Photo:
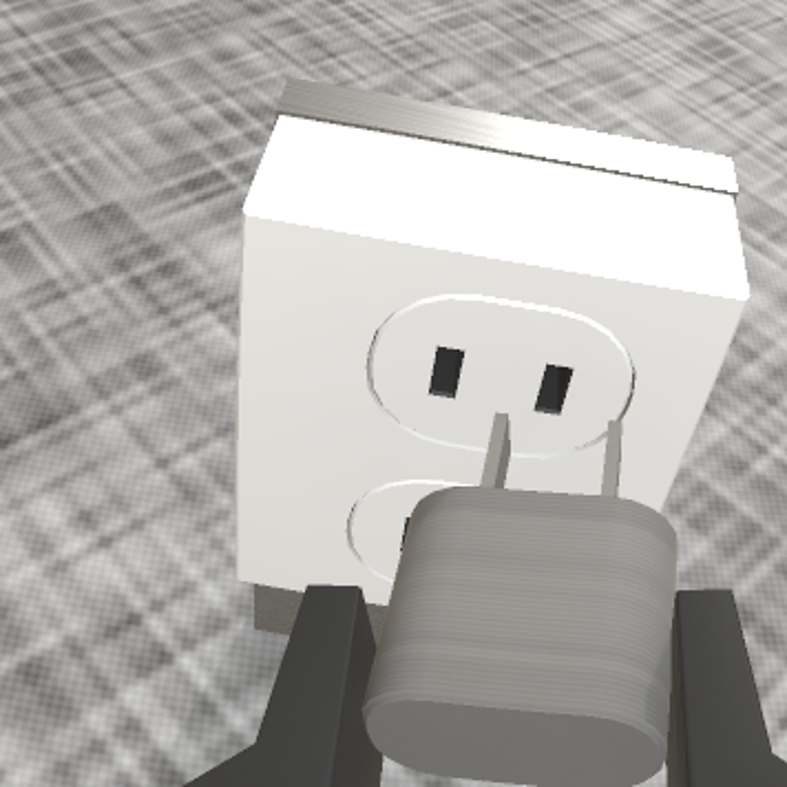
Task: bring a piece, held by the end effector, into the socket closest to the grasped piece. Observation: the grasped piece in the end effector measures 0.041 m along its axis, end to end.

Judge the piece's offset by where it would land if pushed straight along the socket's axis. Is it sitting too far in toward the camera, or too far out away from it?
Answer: Too far out away from it
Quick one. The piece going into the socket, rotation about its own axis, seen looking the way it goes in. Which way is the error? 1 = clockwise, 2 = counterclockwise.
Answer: 2
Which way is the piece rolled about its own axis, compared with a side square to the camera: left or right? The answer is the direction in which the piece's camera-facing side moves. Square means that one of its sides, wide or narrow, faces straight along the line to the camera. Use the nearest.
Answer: left
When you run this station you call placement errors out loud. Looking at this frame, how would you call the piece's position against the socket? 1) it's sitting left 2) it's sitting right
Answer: 2
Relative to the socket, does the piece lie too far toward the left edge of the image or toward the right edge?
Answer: It lies too far toward the right edge.
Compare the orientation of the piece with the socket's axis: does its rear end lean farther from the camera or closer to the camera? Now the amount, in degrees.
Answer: 1° closer
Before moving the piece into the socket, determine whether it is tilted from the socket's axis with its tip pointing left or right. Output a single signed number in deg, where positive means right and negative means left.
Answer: 5
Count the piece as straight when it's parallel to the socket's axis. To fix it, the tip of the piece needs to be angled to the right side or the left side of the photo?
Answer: It needs to be angled to the left side.
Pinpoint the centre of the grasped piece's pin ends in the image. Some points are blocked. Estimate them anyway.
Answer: (559, 434)
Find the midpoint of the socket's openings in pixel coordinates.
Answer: (500, 381)
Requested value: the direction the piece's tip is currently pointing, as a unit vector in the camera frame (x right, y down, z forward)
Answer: [0.10, -0.57, 0.81]
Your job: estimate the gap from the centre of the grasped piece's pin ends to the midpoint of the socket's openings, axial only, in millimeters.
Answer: 6.7
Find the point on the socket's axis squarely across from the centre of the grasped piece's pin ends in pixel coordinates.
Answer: (496, 423)
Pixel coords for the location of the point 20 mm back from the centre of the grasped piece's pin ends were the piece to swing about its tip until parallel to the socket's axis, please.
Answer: (556, 577)
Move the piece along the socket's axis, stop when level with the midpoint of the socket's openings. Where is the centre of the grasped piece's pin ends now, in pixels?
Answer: (560, 392)
